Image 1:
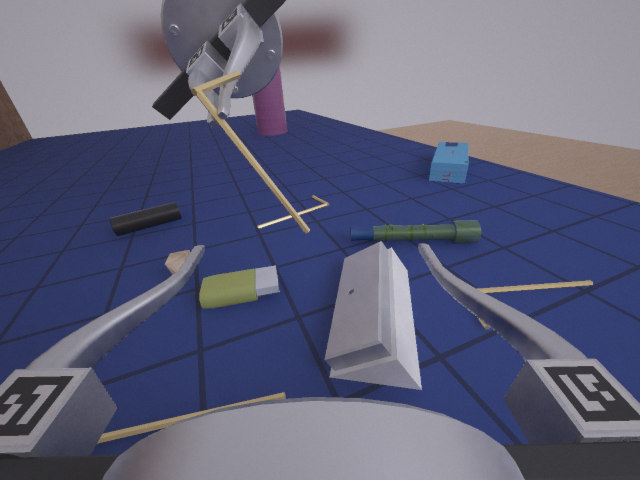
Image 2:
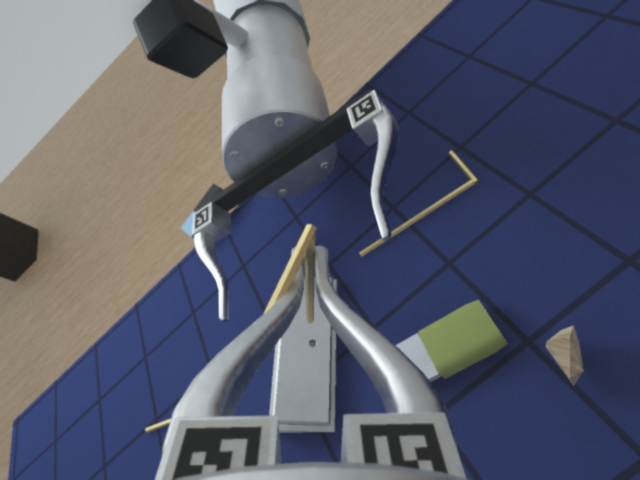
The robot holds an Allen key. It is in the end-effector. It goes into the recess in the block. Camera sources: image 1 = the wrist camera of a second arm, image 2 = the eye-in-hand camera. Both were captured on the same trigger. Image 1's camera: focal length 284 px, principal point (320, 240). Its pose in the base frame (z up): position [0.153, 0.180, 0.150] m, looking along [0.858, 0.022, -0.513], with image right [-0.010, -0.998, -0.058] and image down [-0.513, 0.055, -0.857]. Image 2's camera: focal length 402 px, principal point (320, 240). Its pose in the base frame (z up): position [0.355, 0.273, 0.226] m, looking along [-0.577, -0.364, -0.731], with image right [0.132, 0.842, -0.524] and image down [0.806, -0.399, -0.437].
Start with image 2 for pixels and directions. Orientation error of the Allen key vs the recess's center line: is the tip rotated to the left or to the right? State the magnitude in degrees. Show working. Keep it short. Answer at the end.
Tip at (310, 320)
50 mm back along its center line: (309, 273)
If it were straight, that would be at (309, 273)
The difference has a component of 0.0 px to the right
At about 2.93 px/mm, that's 0.0 / 2.93 = 0.0 mm
Its tail end leans asin(0.0 / 50) = 0° that way
=> 0°

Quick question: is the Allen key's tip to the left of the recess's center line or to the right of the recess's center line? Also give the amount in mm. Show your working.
Tip at (310, 320), recess at (312, 343)
Gap along the axis ≈ 42.2 mm
Pushed straight in, it lands at (310, 345)
Its miss has a component of 2.3 px to the left
Scale that way ≈ 1.85 px/mm
Offset = 2.3 / 1.85 = 1.2 mm
=> Left, 1.2 mm

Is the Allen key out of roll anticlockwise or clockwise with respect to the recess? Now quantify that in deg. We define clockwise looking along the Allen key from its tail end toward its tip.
Can't tell exactly from this view: somewhere between 27° clockwise and 11° anticlockwise. A closer look or another angle would help.

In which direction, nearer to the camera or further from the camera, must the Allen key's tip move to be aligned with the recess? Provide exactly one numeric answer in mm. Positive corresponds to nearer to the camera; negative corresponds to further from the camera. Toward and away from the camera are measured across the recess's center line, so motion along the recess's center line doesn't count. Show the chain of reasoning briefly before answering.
Image 2: tip at (310, 320), recess at (312, 343)
Image 1: tip at (307, 231), recess at (350, 291)
Let g be the gap along the axis, d the offset away from image 2's camera, and s the offset to the right in image 2
s ≈ -1.3 mm
In image 2 it looks 9.9 mm out along the axis: 0.26 g + 0.96 d + 0.01 s = 9.9
In image 1 it looks 36.4 mm out along the axis: 0.86 g - 0.46 d + 0.23 s = 36.4
Solving: g = 42.1 mm, d = -1.1 mm
=> -1.1
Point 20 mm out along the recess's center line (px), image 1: (330, 265)
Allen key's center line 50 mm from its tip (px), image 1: (241, 147)
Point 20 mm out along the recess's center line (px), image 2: (312, 332)
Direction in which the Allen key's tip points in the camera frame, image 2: [-0.02, 0.49, 0.87]
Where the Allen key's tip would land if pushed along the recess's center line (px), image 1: (352, 289)

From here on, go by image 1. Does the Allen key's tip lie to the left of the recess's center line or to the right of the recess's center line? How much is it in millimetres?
Right, 1.7 mm

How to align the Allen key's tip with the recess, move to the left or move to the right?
Left
